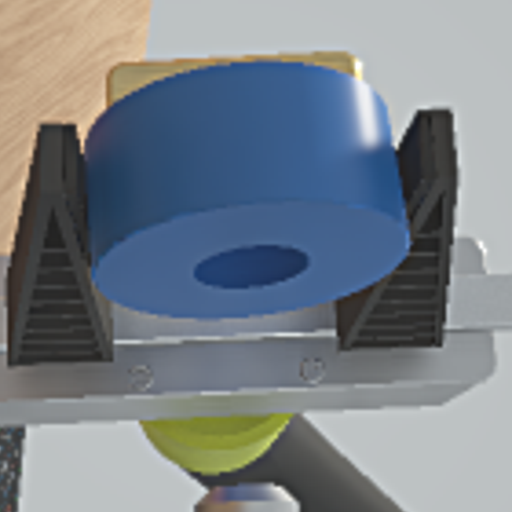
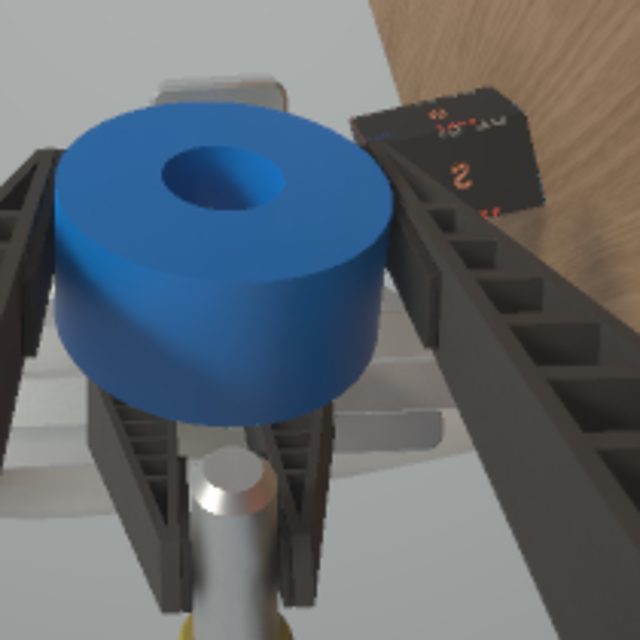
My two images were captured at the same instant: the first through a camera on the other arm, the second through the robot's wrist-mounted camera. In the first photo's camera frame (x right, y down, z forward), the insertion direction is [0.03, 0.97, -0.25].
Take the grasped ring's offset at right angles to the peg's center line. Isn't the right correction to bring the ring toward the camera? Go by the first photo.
Yes
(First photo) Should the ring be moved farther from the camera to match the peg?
No
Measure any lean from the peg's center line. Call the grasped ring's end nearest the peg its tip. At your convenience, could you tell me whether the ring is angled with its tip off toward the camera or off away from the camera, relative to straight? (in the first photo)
Toward
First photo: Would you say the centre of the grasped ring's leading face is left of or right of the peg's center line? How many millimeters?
Right, 1.8 mm
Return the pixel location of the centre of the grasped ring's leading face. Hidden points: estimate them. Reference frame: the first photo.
(251, 268)
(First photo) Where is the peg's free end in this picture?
(245, 488)
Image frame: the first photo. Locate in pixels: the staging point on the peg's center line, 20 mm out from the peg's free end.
(239, 321)
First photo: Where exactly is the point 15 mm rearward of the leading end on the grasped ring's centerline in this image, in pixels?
(239, 162)
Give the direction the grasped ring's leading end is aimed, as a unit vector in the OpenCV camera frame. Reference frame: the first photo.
[0.10, 0.94, -0.33]
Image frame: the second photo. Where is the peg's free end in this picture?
(232, 468)
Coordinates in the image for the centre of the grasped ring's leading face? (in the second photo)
(215, 302)
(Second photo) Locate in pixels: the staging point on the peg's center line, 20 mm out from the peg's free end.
(230, 335)
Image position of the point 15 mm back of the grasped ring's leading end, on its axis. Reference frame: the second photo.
(221, 197)
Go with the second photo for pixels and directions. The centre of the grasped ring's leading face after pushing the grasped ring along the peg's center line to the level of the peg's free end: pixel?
(219, 499)
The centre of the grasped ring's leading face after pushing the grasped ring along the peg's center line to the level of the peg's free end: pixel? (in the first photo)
(260, 491)
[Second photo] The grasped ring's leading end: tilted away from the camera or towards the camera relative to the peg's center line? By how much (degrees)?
Away, 5°
